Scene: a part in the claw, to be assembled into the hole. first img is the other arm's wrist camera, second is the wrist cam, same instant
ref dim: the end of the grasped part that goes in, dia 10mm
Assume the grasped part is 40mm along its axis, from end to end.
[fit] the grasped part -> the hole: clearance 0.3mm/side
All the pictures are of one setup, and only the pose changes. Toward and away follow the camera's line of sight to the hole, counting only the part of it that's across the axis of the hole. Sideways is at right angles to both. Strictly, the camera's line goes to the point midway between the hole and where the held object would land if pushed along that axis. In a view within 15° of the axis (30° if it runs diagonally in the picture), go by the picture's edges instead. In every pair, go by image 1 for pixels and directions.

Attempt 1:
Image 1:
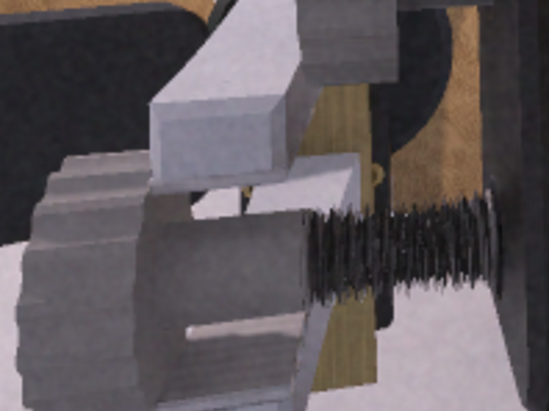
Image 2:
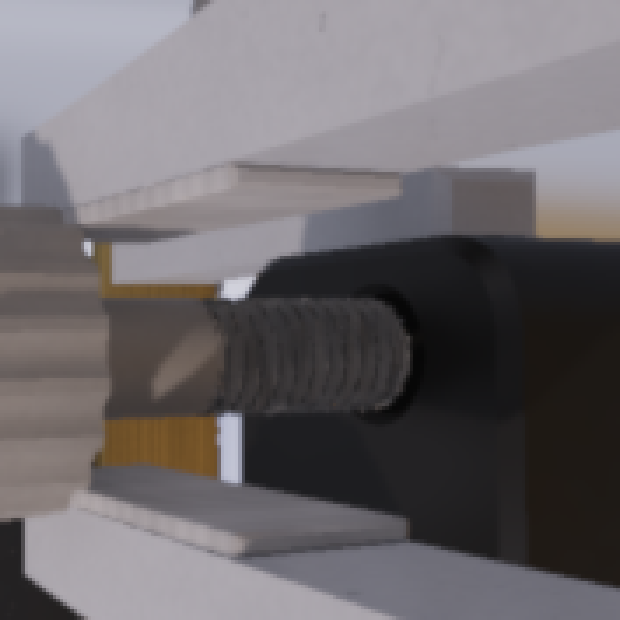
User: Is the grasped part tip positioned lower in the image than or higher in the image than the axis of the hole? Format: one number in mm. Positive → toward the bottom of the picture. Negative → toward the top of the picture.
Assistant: 0

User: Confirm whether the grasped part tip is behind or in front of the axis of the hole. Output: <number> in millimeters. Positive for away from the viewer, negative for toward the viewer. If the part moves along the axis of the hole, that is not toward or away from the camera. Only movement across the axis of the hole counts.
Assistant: 0
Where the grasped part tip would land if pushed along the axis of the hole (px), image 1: (495, 236)
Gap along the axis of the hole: 0 mm

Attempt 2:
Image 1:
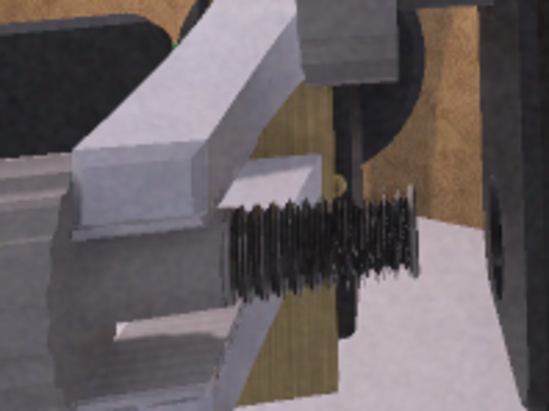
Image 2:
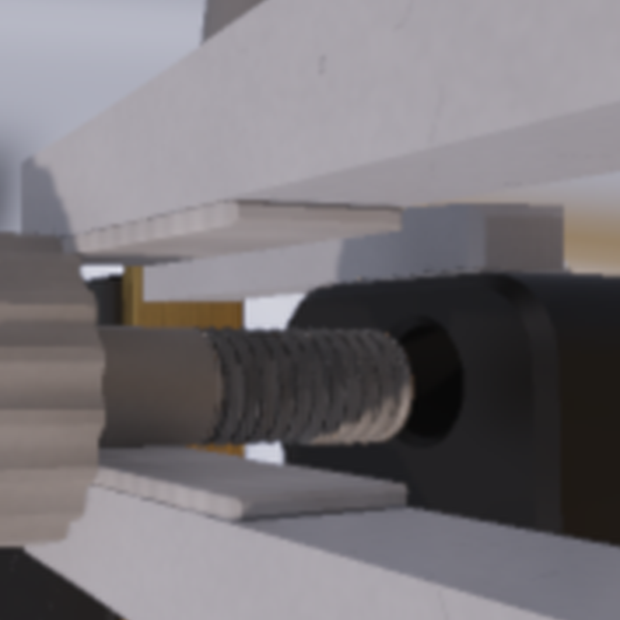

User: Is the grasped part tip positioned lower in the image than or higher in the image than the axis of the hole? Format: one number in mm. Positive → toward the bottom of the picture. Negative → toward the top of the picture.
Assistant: -2

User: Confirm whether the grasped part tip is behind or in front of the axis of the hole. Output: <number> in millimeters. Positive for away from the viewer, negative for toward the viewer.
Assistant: 4
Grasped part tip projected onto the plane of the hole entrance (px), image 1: (491, 222)
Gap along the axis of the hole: 8 mm

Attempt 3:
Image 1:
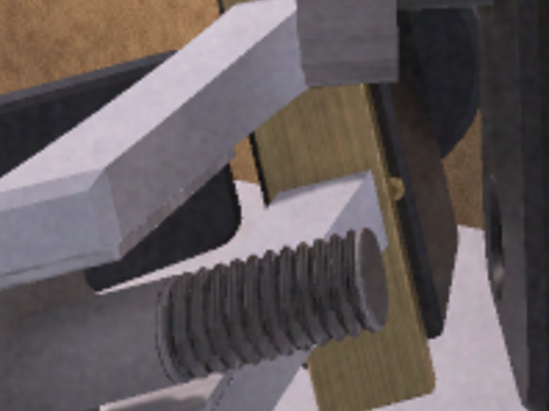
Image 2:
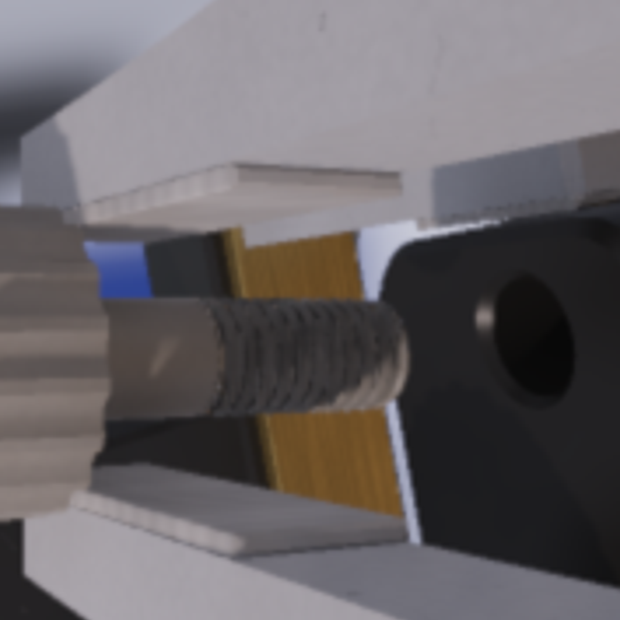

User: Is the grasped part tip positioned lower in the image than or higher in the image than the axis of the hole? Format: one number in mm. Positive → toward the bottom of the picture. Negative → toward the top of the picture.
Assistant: 2

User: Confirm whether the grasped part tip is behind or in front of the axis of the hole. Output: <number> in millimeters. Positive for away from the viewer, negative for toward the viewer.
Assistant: -3
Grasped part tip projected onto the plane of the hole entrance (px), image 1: (500, 261)
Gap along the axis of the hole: 12 mm

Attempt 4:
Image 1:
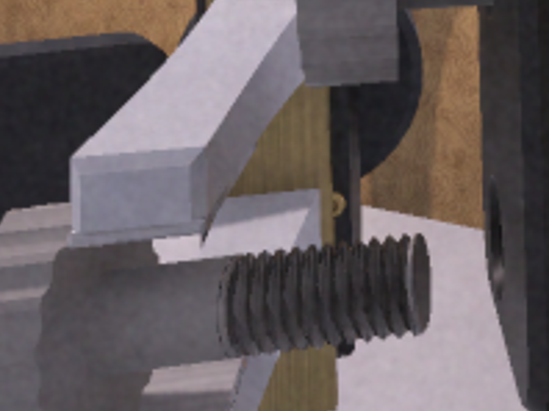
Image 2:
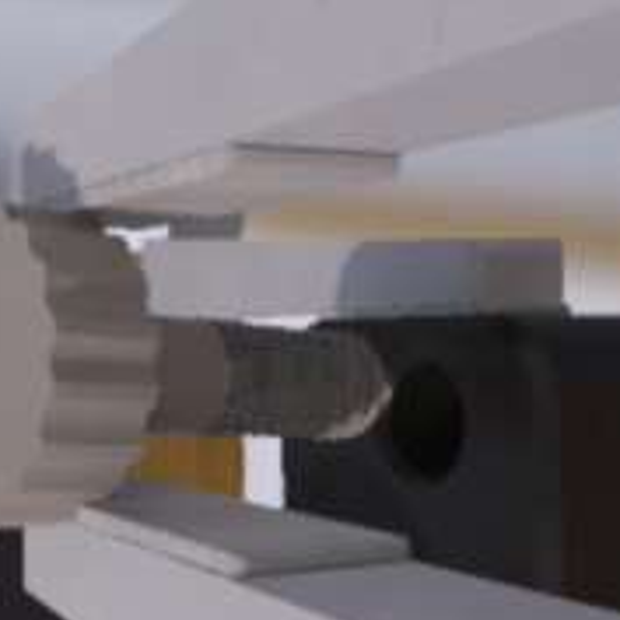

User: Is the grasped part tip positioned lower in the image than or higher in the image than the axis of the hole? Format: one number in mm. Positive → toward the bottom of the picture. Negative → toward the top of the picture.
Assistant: 4
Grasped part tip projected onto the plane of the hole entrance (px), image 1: (497, 272)
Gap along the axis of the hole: 8 mm

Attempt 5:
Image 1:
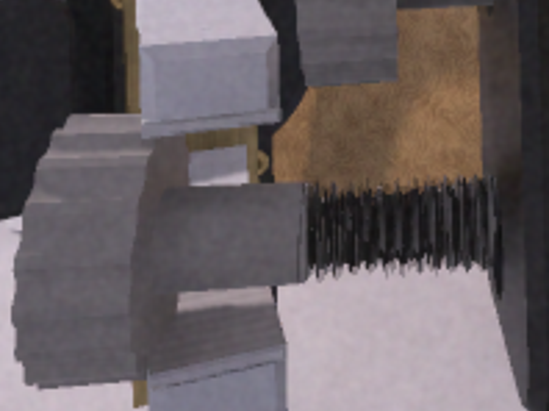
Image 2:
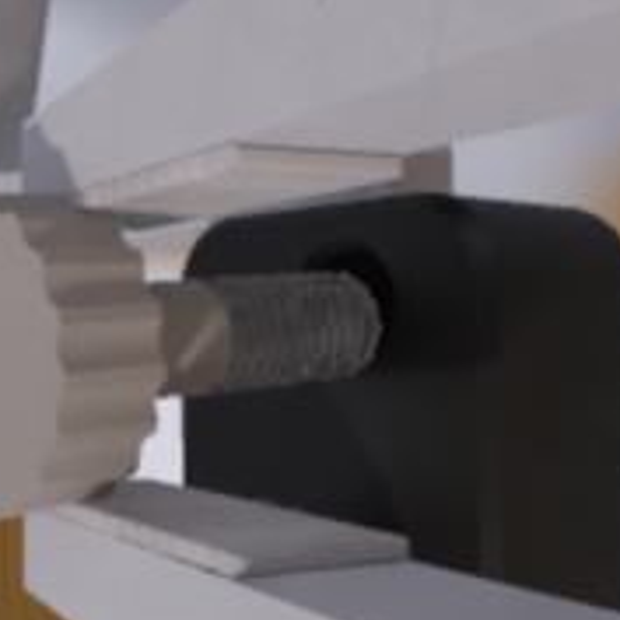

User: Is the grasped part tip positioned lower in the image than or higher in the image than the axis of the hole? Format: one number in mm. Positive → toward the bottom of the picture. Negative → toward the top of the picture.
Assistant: -2
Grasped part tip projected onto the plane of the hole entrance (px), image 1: (495, 220)
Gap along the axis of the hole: 0 mm

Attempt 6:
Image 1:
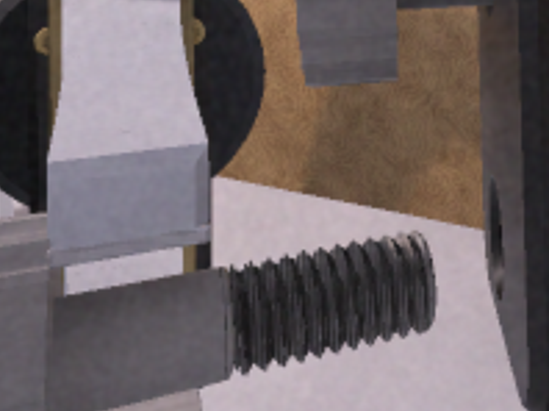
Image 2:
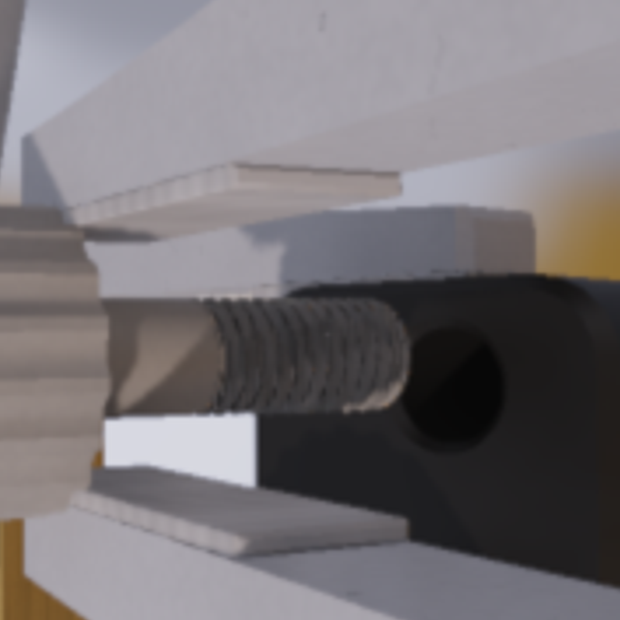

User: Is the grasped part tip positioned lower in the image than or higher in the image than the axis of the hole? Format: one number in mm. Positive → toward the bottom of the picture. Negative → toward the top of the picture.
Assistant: 3

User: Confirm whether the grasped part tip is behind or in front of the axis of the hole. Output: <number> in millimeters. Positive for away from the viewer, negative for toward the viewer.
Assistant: -1
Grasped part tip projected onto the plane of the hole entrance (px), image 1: (498, 270)
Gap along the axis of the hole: 8 mm
